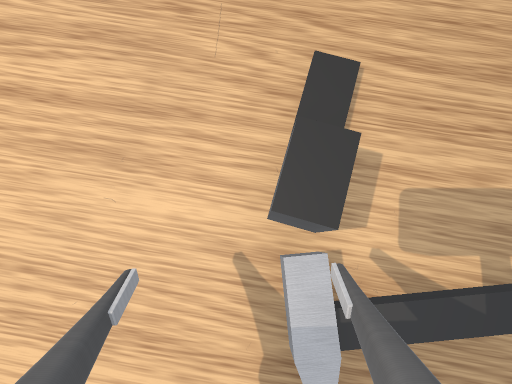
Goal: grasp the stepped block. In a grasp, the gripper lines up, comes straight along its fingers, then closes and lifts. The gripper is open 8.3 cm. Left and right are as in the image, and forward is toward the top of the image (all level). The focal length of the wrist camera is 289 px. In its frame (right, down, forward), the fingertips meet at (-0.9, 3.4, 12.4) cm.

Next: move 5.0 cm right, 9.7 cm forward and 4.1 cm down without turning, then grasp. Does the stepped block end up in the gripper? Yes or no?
No

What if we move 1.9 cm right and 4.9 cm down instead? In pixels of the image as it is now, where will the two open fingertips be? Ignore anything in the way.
(202, 264) and (341, 260)

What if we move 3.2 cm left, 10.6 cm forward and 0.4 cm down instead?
(91, 56) and (256, 52)

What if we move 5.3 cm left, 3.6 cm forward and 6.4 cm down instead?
(100, 207) and (224, 204)
